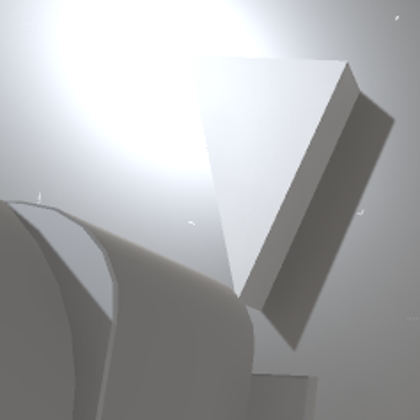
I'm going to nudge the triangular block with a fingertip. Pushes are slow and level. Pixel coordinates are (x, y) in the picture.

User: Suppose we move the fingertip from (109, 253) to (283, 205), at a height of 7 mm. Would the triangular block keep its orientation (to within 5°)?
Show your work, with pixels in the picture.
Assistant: In the picture, it goes mostly right.
The center of mass is at (269, 147). Projected to the push's height, it's at (273, 151).
The push's line passes below the center of mass.
Pushing right, below the center of mass, turns it counterclockwise.
Answer: No
